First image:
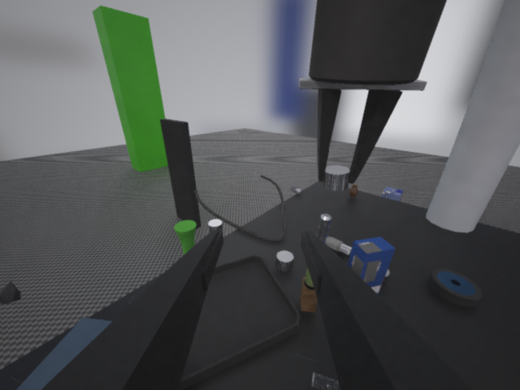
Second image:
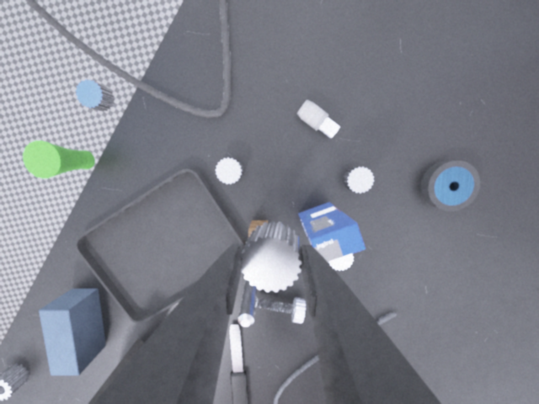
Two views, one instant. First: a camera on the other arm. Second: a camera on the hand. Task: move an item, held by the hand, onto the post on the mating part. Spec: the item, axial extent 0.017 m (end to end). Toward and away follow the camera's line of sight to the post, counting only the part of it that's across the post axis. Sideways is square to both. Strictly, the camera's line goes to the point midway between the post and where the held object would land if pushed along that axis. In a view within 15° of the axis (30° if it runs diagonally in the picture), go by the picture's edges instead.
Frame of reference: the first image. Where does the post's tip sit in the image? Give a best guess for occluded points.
[326, 215]

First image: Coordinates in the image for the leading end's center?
[335, 185]

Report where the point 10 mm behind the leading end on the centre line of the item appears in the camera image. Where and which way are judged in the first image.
[336, 176]

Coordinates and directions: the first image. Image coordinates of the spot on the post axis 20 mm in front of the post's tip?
[330, 195]

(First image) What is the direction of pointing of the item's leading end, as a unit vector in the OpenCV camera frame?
[0.09, 0.87, 0.49]

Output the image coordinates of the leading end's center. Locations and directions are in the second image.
[274, 246]

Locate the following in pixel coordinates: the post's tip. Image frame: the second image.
[245, 323]

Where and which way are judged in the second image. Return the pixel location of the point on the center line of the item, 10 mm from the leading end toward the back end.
[271, 256]

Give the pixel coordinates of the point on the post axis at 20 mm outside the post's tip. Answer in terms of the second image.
[240, 358]

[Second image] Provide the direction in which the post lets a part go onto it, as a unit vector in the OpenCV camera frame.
[0.02, -0.31, 0.95]

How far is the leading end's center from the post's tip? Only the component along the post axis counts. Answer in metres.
0.0021 m

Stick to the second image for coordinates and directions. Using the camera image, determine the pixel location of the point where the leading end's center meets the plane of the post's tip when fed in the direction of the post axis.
[274, 244]

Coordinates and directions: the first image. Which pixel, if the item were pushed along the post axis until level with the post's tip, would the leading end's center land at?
[334, 187]

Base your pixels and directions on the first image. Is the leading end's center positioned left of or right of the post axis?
right

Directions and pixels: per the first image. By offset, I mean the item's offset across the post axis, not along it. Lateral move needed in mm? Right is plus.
-1.7 mm

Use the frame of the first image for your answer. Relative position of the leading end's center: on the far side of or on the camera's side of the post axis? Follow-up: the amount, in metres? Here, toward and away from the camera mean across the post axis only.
0.0491 m to the far side

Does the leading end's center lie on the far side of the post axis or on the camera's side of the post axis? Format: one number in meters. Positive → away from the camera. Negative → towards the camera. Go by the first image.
+0.0491

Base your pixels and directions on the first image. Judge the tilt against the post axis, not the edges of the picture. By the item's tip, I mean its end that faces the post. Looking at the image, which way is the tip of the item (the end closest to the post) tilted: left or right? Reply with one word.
right

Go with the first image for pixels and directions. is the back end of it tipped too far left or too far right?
left

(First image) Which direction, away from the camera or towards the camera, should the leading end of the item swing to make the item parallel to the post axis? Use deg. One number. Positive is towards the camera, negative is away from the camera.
-2

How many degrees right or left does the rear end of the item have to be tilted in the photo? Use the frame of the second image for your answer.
6° right.

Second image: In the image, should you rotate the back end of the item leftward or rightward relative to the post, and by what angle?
Rightward, 6°

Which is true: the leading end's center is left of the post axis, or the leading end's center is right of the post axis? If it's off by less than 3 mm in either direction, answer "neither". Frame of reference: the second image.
right

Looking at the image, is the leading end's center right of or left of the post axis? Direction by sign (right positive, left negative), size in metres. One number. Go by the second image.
+0.0105
